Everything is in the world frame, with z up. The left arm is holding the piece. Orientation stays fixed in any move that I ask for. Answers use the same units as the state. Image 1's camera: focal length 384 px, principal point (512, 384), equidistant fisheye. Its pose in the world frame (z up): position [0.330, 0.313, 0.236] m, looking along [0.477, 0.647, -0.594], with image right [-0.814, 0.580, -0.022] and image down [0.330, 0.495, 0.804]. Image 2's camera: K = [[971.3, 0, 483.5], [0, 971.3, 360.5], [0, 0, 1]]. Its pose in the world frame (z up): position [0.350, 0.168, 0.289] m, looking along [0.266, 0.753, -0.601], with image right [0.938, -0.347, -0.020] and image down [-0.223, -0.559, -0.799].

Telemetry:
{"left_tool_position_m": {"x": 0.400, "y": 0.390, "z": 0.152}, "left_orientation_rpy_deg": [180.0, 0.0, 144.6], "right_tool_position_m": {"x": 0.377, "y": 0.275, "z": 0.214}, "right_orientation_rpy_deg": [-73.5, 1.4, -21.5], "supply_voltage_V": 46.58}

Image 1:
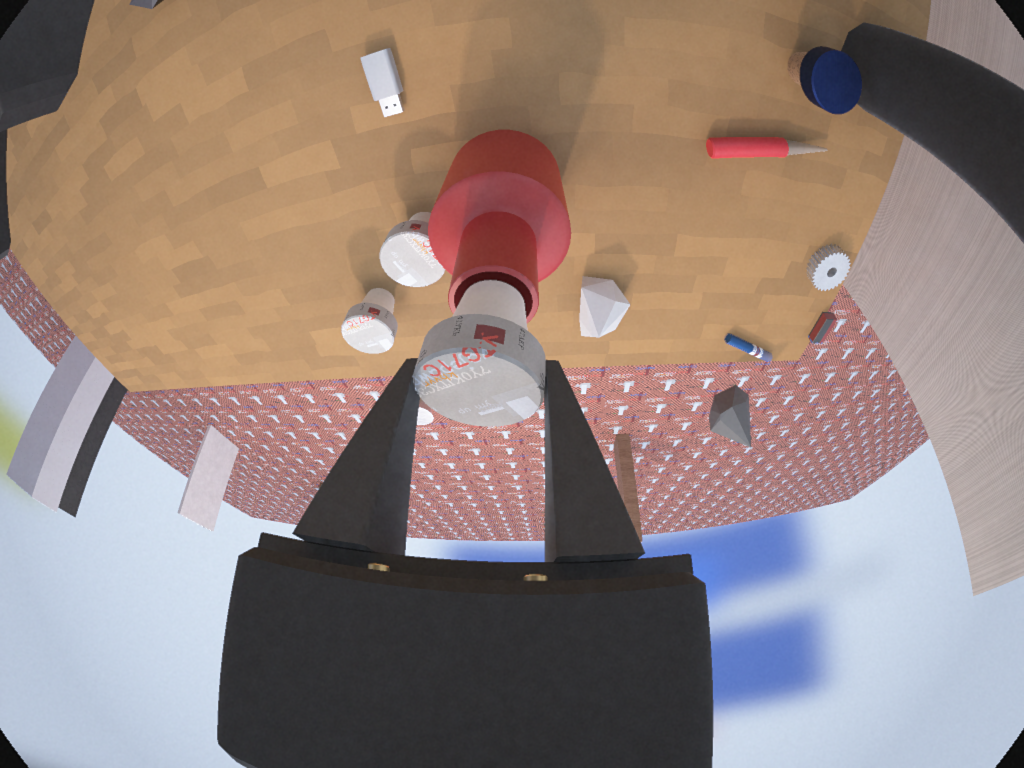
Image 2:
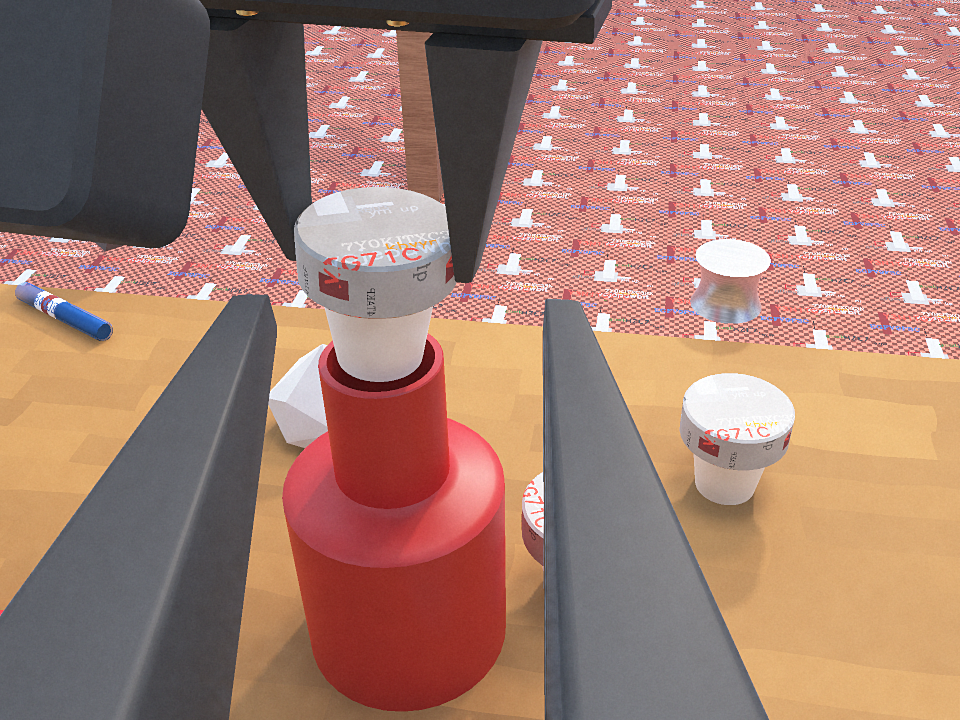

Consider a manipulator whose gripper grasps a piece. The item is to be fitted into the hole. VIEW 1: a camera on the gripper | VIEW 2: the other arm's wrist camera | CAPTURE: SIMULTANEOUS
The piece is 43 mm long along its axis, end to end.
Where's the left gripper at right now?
{"x": 0.400, "y": 0.390, "z": 0.152}
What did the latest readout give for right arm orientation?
[-73.5, 1.4, -21.5]
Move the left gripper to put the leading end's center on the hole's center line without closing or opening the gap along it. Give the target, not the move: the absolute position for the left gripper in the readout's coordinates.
{"x": 0.400, "y": 0.390, "z": 0.152}
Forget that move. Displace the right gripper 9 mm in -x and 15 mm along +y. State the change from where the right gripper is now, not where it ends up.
{"x": -0.009, "y": 0.015, "z": 0.000}
